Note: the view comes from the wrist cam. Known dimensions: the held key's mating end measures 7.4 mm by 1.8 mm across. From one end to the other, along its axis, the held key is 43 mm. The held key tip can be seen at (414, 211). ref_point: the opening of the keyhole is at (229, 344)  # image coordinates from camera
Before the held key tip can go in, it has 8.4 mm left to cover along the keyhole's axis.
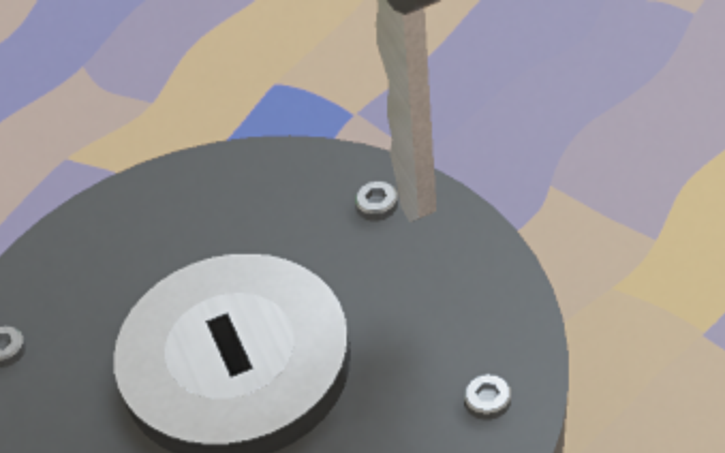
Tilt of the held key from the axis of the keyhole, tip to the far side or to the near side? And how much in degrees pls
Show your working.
Tip at (414, 211)
20 mm back along its center line: (399, 33)
If it were straight, that would be at (399, 33)
The difference has a component of 0.0 px to the near side
At about 8.34 px/mm, that's 0.0 / 8.34 = 0.0 mm
Its rear end leans asin(0.0 / 20) = 0° that way
Answer: 0°
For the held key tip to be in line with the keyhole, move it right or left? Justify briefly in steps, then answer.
Tip at (414, 211), keyhole at (229, 344)
Gap along the axis ≈ 8.4 mm
Pushed straight in, it lands at (419, 271)
Its miss has a component of 200.0 px right
Scale that way ≈ 9.83 px/mm
Offset = 200.0 / 9.83 = 20.3 mm
Answer: Left
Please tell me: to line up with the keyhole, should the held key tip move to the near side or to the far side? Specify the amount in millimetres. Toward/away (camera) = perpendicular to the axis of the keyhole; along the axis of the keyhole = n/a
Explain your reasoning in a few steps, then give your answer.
Tip at (414, 211), keyhole at (229, 344)
Gap along the axis ≈ 8.4 mm
Pushed straight in, it lands at (419, 271)
Its miss has a component of 34.6 px to the far side
Scale that way ≈ 7.61 px/mm
Offset = 34.6 / 7.61 = 4.5 mm
Answer: Near side, 4.5 mm
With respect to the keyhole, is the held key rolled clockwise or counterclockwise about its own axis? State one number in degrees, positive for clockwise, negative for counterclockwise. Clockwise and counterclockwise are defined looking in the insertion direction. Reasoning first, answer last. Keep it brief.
Across its tip, its midline runs from (405, 214) to (422, 208)
Matched to the keyhole, that would run from (405, 214) to (422, 208)
So it's rolled about 0°
Answer: 0
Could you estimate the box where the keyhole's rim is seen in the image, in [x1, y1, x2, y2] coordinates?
[205, 312, 254, 378]
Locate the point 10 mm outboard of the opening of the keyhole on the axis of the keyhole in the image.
(209, 277)
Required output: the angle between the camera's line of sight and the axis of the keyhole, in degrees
41°
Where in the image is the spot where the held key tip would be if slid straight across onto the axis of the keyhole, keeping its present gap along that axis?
(212, 289)
